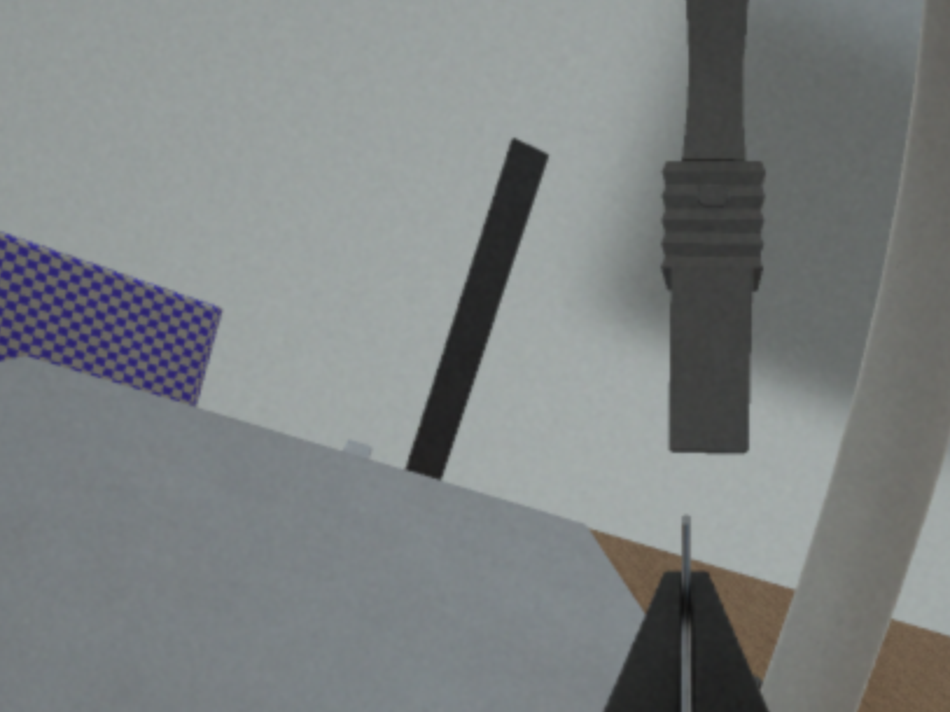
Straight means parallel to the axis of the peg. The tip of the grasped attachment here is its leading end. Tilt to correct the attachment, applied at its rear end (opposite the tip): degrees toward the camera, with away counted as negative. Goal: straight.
9°
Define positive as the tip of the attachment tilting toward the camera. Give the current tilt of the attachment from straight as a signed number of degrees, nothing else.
9
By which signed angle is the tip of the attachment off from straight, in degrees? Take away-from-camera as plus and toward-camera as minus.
-9°
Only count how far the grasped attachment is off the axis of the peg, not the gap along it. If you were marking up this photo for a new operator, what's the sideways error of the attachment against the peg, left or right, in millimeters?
Right, 3.2 mm
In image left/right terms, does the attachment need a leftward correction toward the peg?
Yes
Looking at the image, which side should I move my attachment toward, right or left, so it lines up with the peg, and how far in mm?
Left, 3.2 mm
